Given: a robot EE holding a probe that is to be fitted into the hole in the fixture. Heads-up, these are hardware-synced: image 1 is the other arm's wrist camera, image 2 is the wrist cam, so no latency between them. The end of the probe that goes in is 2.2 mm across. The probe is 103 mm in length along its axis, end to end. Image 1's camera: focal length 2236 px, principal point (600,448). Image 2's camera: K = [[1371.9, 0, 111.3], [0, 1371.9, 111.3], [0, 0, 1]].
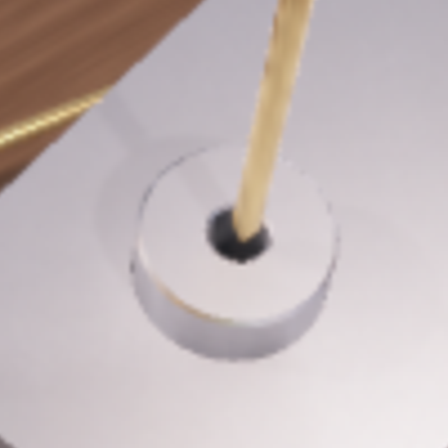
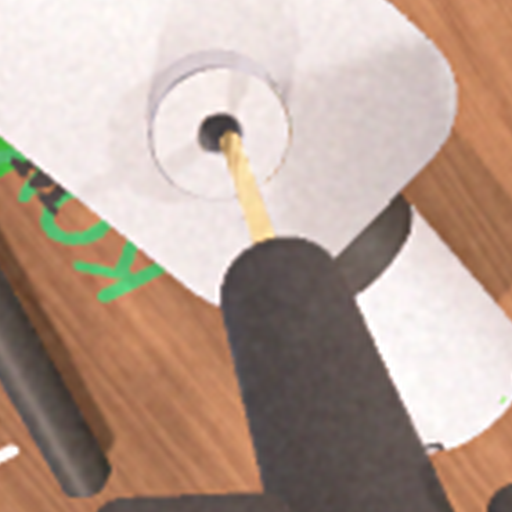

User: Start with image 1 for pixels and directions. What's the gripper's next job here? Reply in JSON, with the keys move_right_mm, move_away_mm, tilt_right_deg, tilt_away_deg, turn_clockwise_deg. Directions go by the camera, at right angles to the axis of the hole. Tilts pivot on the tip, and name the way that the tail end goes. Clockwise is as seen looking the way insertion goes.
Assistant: {"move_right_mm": -0.4, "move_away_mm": 0.6, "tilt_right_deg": 0, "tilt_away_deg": 0, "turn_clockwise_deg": 0}
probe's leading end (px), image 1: (242,240)
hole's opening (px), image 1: (239,232)
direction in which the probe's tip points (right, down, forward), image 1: [-0.24, 0.37, 0.90]
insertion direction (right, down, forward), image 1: [-0.24, 0.37, 0.90]
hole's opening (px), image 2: (220,134)
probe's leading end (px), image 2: (227,133)
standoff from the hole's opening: 0.0002 m
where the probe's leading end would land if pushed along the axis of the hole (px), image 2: (227,132)
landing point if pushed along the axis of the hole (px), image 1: (242,241)
